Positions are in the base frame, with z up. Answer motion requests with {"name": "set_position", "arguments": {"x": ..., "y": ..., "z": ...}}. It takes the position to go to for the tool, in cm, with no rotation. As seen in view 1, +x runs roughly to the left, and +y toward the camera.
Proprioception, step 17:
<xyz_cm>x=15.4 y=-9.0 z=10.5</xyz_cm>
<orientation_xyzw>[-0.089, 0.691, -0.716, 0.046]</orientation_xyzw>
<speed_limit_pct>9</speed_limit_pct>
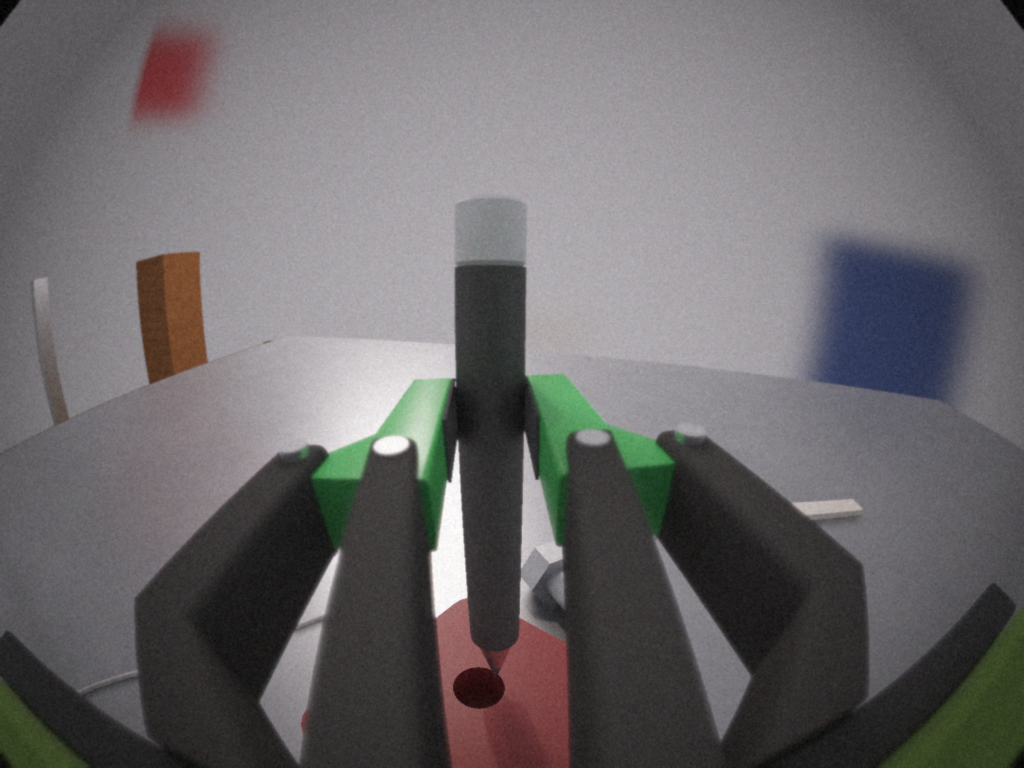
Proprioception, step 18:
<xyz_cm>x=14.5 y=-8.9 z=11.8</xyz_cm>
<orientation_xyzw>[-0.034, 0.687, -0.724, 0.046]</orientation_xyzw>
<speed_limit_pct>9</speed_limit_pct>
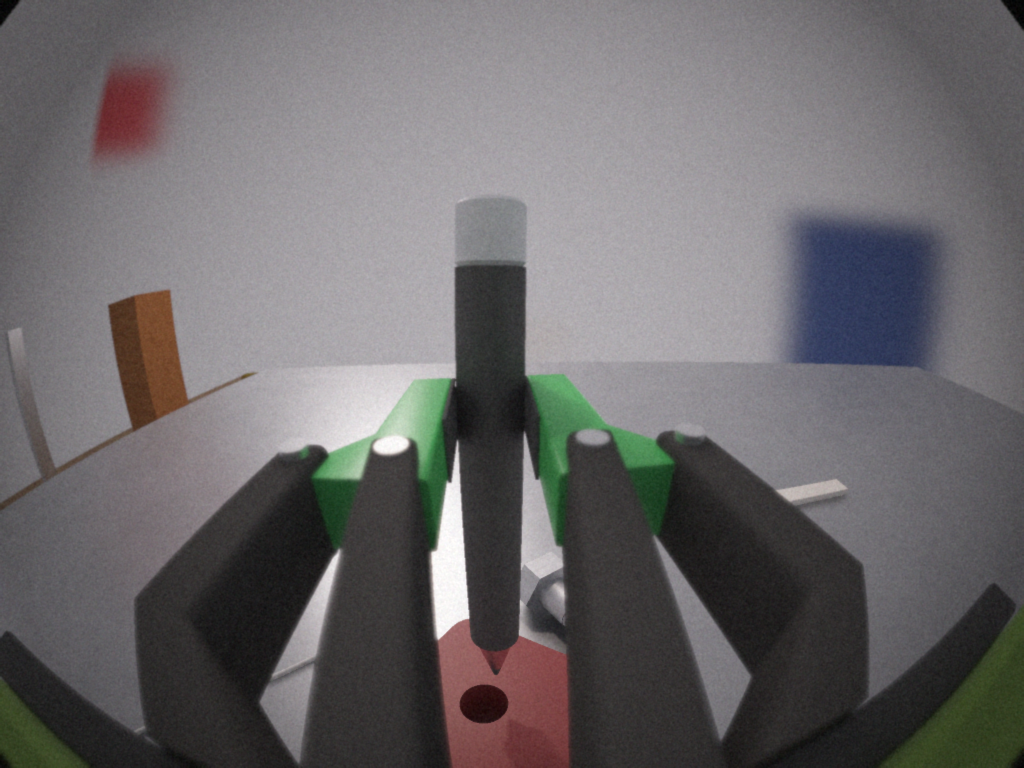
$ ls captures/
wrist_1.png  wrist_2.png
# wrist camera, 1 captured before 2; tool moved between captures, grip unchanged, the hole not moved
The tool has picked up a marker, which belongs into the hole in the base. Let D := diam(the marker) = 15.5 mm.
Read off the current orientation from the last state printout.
[-0.034, 0.687, -0.724, 0.046]

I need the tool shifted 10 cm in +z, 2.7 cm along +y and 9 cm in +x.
{"name": "set_position", "arguments": {"x": 23.5, "y": -6.2, "z": 21.8}}

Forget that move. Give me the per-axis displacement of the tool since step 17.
x=-0.9 y=0.1 z=1.3
